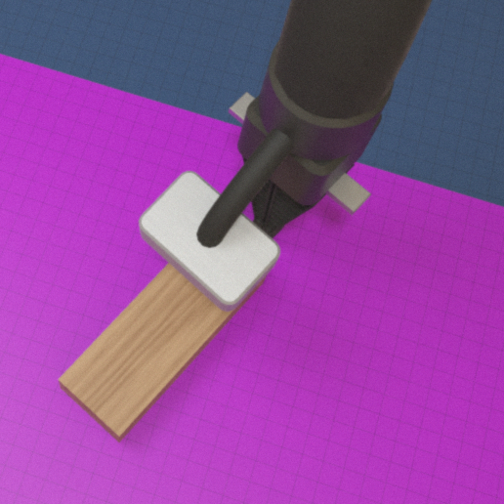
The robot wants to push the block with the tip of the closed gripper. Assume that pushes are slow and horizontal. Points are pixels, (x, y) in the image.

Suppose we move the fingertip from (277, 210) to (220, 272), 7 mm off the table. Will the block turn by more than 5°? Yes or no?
No
